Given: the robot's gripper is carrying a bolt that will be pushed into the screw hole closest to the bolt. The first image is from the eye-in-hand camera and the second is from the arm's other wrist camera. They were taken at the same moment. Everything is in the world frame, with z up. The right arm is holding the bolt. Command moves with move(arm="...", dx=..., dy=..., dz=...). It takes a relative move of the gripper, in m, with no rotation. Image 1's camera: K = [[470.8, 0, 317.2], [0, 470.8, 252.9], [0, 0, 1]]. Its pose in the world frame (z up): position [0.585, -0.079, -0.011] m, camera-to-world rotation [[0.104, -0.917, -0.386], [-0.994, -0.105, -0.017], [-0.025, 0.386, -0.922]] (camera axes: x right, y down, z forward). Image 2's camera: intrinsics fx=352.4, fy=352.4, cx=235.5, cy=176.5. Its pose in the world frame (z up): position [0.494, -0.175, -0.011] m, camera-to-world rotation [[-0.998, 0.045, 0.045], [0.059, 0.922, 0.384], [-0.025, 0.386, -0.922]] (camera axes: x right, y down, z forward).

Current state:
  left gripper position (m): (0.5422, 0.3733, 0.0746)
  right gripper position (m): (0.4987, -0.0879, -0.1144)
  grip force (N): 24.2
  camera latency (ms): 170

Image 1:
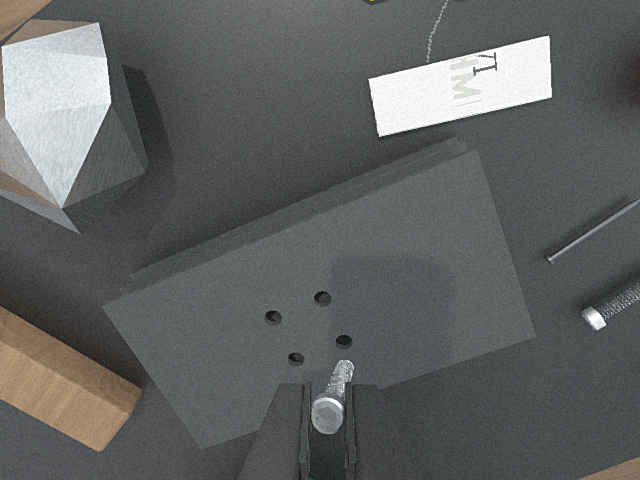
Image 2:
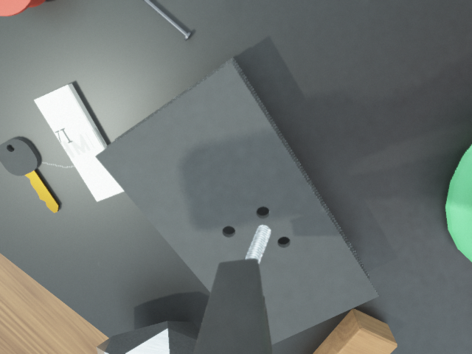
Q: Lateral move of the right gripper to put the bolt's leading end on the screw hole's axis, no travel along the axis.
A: move(arm="right", dx=-0.0001, dy=0.0000, dz=0.0000)

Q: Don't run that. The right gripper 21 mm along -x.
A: move(arm="right", dx=-0.0210, dy=0.0000, dz=0.0000)
